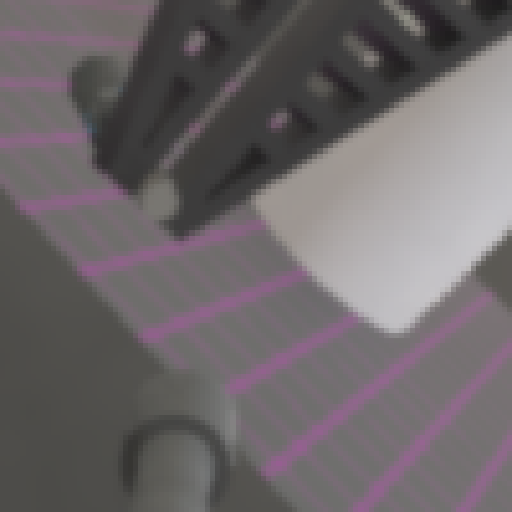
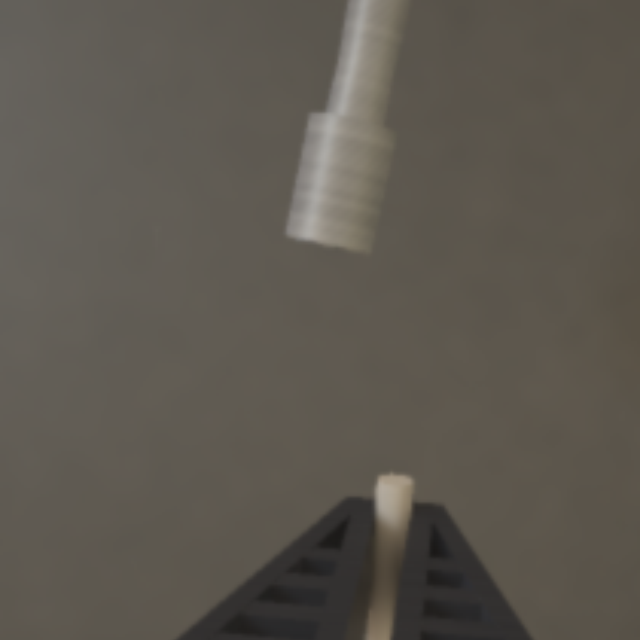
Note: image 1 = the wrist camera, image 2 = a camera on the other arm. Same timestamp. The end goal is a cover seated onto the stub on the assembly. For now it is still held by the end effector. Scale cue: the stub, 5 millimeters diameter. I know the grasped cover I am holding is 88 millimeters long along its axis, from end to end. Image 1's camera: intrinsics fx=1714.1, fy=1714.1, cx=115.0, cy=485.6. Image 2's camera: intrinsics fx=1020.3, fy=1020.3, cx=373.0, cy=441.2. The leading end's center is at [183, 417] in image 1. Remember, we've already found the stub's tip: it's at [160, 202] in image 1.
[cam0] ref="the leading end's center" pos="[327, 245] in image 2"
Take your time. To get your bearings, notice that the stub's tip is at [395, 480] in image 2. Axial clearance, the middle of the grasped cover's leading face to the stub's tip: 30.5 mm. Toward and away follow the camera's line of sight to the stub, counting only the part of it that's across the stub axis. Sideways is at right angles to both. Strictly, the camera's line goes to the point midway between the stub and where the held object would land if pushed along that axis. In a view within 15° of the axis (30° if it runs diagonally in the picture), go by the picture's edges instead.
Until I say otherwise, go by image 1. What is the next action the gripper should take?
Swing the cover's rear end 9 degrees to the right and 6 degrees away from the viewer, pivoting on its leading end. Move the cover 0.88 cm to the right and 1.82 cm toward the viewer. Then push it straight on.
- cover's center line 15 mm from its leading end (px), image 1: [177, 458]
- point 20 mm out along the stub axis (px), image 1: [179, 238]
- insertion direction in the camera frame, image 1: [-0.10, -0.38, 0.92]
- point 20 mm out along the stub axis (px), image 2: [404, 339]
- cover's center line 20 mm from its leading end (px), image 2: [357, 108]
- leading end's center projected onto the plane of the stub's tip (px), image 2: [319, 443]
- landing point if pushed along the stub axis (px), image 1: [154, 343]
